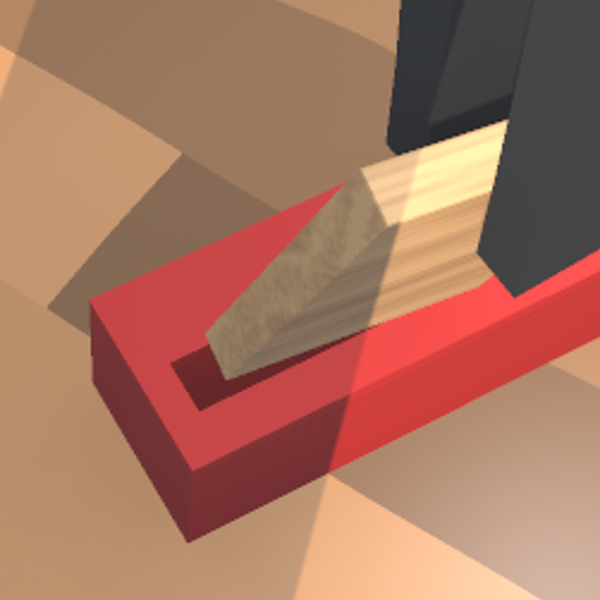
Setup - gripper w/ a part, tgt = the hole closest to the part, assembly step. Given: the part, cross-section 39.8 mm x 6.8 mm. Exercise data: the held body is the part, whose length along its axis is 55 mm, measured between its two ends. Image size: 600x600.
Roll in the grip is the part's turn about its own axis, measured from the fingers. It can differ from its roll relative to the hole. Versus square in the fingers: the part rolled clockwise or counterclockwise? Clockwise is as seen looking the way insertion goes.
clockwise

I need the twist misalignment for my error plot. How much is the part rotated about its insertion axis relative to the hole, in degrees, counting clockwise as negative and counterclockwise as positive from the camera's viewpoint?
-2.7°

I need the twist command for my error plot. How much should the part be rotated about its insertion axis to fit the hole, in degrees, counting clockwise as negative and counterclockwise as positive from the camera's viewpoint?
2.7°

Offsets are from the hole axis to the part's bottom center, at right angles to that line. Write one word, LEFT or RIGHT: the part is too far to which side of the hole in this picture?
RIGHT

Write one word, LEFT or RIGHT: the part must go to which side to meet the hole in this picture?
LEFT

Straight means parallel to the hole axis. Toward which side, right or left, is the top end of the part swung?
right

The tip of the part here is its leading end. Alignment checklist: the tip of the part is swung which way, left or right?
left

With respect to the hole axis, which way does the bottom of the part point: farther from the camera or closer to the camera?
farther

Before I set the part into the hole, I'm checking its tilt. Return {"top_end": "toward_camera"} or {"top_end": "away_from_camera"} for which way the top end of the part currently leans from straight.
{"top_end": "toward_camera"}

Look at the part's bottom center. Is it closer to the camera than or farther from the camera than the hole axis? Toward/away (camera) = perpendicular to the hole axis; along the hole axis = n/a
closer

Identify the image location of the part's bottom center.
[344, 310]

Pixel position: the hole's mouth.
[316, 324]

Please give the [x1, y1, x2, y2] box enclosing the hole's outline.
[169, 241, 459, 411]

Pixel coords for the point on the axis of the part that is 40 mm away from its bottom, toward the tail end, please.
[471, 196]

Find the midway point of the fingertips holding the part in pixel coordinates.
[492, 201]

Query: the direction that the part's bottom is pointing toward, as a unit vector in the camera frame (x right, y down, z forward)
[-0.26, 0.31, 0.91]

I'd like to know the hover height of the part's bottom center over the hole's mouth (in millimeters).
7 mm

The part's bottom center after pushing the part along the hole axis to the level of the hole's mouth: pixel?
[339, 335]
